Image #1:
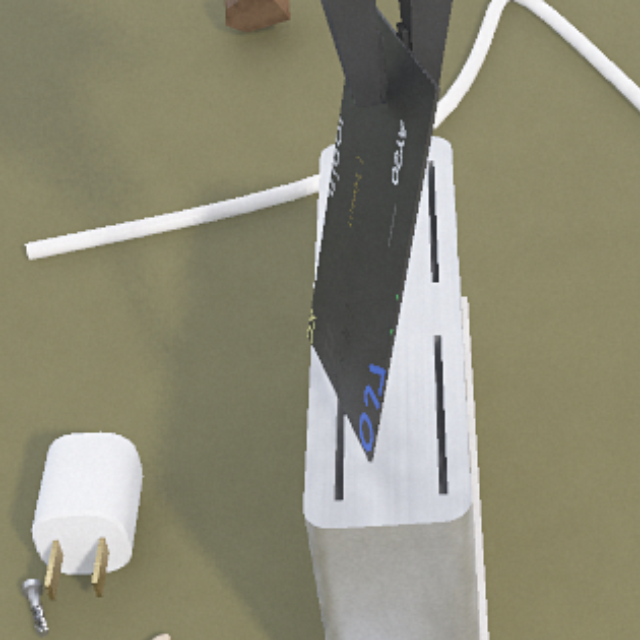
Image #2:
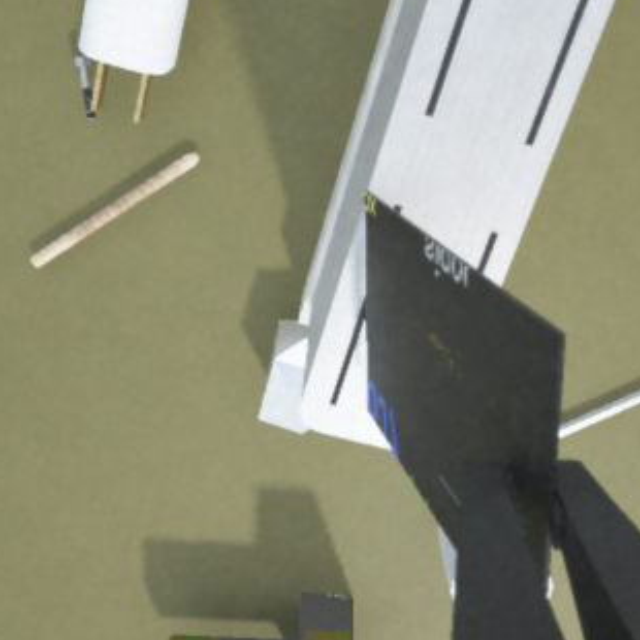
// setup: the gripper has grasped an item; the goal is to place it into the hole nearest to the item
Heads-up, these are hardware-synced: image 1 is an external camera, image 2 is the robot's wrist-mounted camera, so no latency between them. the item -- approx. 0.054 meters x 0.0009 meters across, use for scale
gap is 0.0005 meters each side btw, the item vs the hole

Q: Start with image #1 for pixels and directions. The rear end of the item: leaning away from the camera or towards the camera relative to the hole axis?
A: away
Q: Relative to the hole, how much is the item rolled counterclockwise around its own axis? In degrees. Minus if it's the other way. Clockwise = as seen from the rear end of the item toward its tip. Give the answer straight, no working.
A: 16
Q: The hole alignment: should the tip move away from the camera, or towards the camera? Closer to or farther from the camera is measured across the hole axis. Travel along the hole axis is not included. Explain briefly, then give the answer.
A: Image #1: tip at [338, 395], hole at [340, 417]
Image #2: tip at [367, 304], hole at [364, 310]
Let g be the gap along the axis, d the offset away from image #1's camera, and s the offset to the right in image #1
s ≈ 0.1 mm
In image #1 it looks 5.0 mm out along the axis: 0.75 g + 0.66 d = 5.0
In image #2 it looks -1.4 mm out along the axis: 0.44 g - 0.88 d + 0.19 s = -1.4
Solving: g = 3.6 mm, d = 3.4 mm
=> towards
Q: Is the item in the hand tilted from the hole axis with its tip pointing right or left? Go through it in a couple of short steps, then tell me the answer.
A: Tip at [338, 395]
50 mm back along its center line: [370, 197]
If it were straight, that would be at [313, 215]
The difference has a component of 59.6 px right
At about 4.74 px/mm, that's 59.6 / 4.74 = 12.6 mm
Its rear end leans asin(12.6 / 50) = 15° that way, so its tip points left
=> left
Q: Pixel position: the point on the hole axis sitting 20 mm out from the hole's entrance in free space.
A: [331, 350]
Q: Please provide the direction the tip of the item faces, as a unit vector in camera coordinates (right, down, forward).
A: [-0.16, 0.81, 0.57]
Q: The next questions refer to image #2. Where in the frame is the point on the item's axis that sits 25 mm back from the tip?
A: [402, 346]
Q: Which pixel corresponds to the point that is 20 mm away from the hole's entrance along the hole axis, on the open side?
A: [365, 351]
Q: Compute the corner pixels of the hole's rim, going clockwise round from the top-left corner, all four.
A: [394, 206], [402, 208], [336, 405], [329, 403]
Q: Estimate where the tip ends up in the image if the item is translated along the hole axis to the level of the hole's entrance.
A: [366, 297]
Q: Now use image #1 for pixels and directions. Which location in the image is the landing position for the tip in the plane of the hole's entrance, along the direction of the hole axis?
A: [339, 407]
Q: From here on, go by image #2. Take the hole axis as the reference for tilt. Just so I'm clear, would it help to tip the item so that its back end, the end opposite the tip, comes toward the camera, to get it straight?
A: No
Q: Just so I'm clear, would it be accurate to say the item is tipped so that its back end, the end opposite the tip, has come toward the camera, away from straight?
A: Yes
